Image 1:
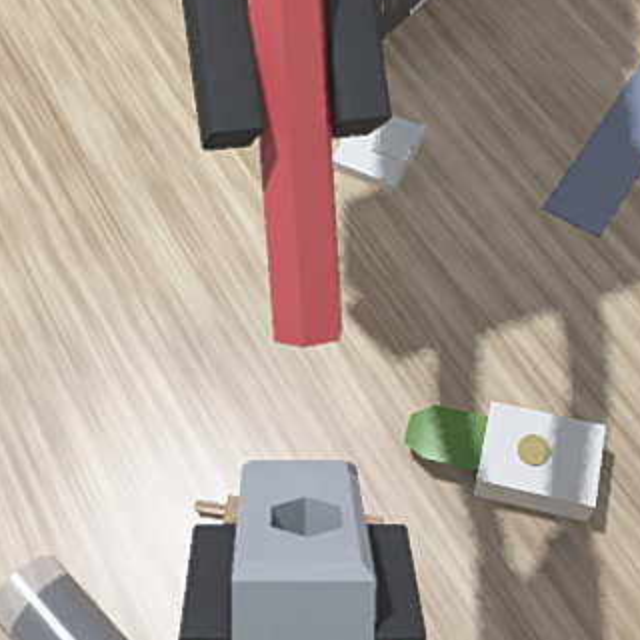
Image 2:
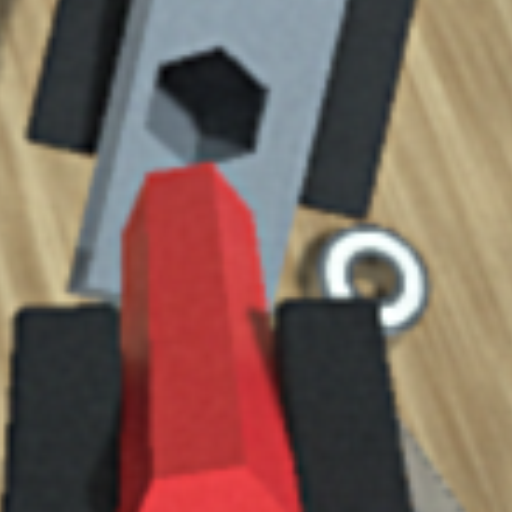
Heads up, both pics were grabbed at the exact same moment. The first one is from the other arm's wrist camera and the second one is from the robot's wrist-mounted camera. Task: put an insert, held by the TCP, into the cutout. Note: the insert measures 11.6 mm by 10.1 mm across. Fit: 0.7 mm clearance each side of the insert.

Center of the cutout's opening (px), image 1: (306, 516)
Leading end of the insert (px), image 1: (308, 335)
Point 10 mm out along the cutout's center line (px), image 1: (307, 458)
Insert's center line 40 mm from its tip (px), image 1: (291, 74)
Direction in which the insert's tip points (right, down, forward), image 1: [0.07, 0.97, 0.22]
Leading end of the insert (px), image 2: (187, 222)
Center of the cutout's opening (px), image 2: (206, 108)
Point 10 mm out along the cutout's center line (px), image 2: (202, 136)
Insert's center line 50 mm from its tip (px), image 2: (206, 482)
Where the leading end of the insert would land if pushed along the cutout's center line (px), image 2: (201, 129)
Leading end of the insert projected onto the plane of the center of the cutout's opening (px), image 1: (306, 509)
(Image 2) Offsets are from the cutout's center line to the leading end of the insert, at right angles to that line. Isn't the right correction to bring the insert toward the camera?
Yes
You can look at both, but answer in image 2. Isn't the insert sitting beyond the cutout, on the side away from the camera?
Yes
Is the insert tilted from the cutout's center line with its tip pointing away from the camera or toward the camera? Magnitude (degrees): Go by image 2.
Toward, 1°
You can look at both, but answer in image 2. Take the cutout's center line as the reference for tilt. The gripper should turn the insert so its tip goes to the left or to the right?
So the tip goes to the right.
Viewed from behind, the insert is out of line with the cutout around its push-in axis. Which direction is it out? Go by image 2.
Clockwise
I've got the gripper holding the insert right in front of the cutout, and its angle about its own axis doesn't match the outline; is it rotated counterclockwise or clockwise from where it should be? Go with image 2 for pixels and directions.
It's rotated 9° clockwise from where it should be.
